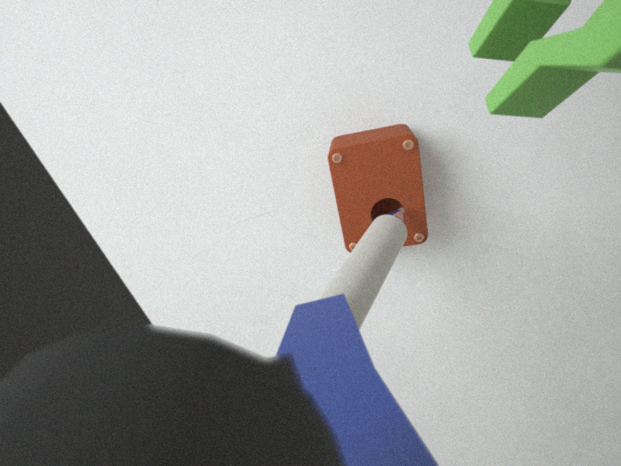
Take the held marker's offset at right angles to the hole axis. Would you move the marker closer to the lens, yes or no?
No
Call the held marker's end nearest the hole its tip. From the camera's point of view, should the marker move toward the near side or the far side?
Toward the far side.
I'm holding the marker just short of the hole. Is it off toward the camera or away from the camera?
It's off toward the camera.
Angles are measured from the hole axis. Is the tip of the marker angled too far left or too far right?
Too far right
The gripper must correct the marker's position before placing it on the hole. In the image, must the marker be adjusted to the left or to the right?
To the left
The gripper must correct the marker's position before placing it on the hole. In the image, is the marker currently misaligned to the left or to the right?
To the right
